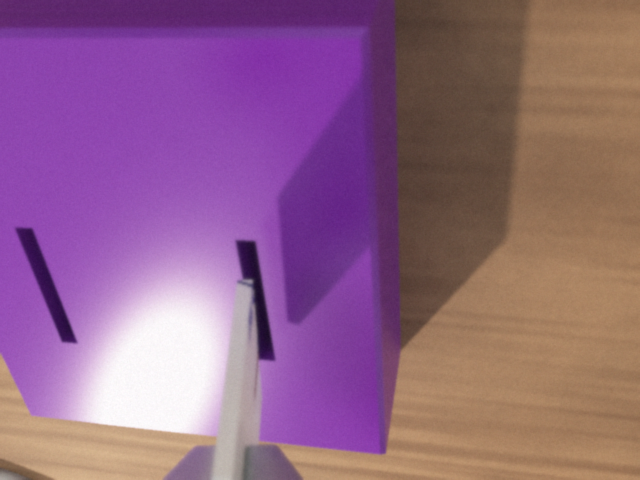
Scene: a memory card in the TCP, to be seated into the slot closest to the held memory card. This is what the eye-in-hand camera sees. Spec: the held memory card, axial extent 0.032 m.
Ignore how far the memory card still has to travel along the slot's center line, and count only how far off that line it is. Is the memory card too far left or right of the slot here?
right
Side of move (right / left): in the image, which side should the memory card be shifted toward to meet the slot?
Left
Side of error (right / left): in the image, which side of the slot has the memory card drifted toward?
Right
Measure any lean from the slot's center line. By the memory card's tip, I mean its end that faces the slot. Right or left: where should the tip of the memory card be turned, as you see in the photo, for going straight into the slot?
right
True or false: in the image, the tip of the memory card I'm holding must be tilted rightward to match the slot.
True
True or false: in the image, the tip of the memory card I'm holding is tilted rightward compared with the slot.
False
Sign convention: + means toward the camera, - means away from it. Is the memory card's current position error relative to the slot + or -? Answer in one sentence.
The error is -.
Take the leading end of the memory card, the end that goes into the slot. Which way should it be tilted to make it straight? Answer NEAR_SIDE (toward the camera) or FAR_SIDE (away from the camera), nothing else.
NEAR_SIDE
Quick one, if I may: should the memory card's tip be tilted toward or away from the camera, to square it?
Toward
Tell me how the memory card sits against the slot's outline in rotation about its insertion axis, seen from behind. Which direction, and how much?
Clockwise, 4 degrees
